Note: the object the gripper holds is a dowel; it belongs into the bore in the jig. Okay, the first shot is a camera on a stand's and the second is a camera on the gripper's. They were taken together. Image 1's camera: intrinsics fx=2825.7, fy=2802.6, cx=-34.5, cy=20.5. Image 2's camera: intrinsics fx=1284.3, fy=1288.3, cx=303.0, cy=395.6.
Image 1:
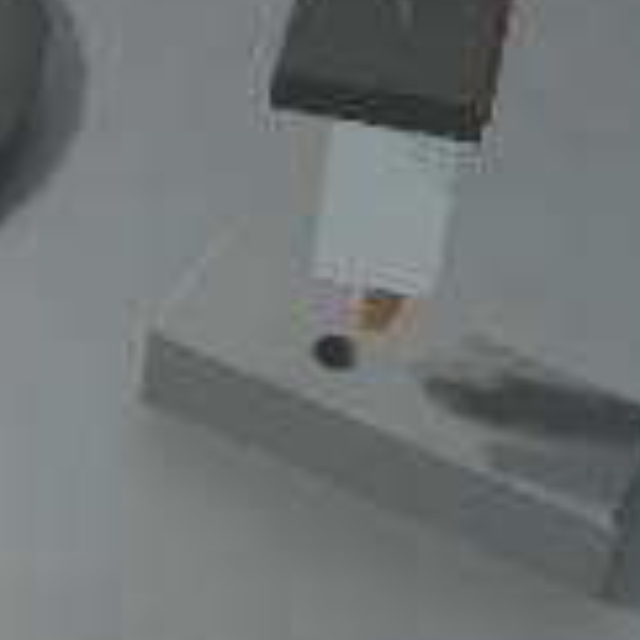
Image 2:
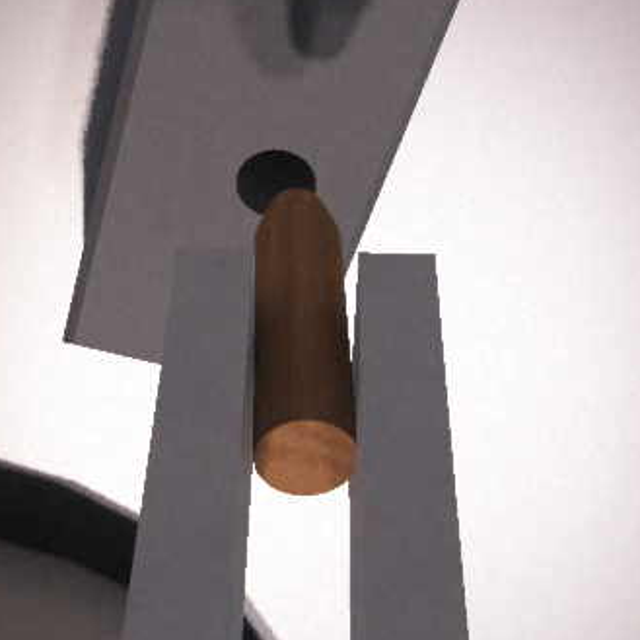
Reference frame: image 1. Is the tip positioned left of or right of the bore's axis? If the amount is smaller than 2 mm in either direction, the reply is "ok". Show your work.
Tip at x=372, y=319, bore at x=337, y=352
Gap along the axis ≈ 10.2 mm
Pushed straight in, it lands at x=363, y=368
Its miss has a component of 27.8 px right
Scale that way ≈ 6.87 px/mm
Offset = 27.8 / 6.87 = 4.0 mm
Final answer: Right

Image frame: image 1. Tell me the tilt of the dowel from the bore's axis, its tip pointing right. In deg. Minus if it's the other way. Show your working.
Tip at x=372, y=319
10 mm back along its center line: x=382, y=272
If it were straight, that would be at x=381, y=269
The difference has a component of 1.7 px right
At about 7.12 px/mm, that's 1.7 / 7.12 = 0.2 mm
Its tail end leans asin(0.2 / 10) = 1° that way, so its tip points left
Final answer: -1

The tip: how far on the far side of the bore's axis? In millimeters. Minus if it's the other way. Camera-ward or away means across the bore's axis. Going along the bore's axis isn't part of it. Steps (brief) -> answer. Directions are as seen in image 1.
Image 1: tip at x=372, y=319, bore at x=337, y=352
Image 2: tip at x=296, y=212, bore at x=276, y=184
Let g be the gap along the axis, d the offset away from image 1's camera, and s the offset to the right in image 1
s ≈ 4.0 mm
In image 1 it looks 5.7 mm out along the axis: 0.71 g + 0.7 d = 5.7
In image 2 it looks 1.9 mm across the axis (right is positive): -1.0 d - 0.07 s = 1.9
Solving: g = 10.2 mm, d = -2.2 mm
Final answer: -2.2
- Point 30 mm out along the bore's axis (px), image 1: x=363, y=204
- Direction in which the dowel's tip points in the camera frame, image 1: [-0.05, 0.75, 0.66]
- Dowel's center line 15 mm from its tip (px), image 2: x=300, y=324
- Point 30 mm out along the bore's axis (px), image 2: x=262, y=410
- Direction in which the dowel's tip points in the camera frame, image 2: [-0.03, -0.67, 0.74]
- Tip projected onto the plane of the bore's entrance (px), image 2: x=299, y=146
